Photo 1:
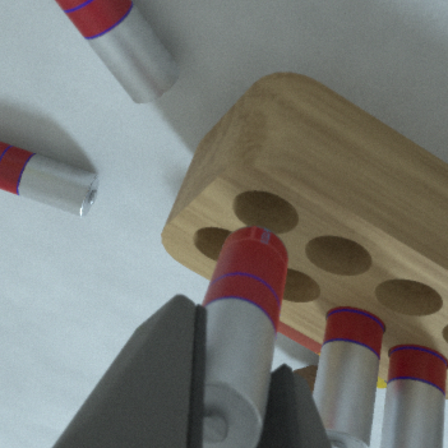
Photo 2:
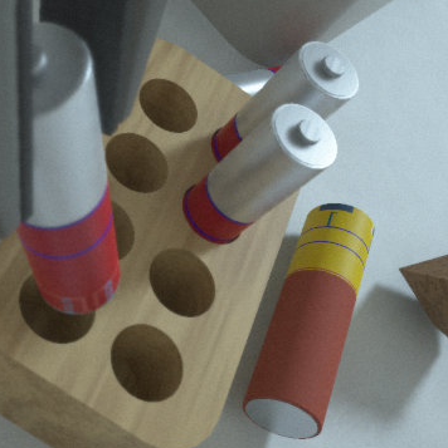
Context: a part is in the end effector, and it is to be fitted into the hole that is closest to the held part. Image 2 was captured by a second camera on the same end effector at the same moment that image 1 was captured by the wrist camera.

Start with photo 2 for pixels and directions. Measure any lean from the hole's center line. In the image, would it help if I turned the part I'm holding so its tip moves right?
No
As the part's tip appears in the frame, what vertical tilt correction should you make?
Tip tilted up
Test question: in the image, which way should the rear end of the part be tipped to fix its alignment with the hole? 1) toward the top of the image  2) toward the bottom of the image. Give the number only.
2
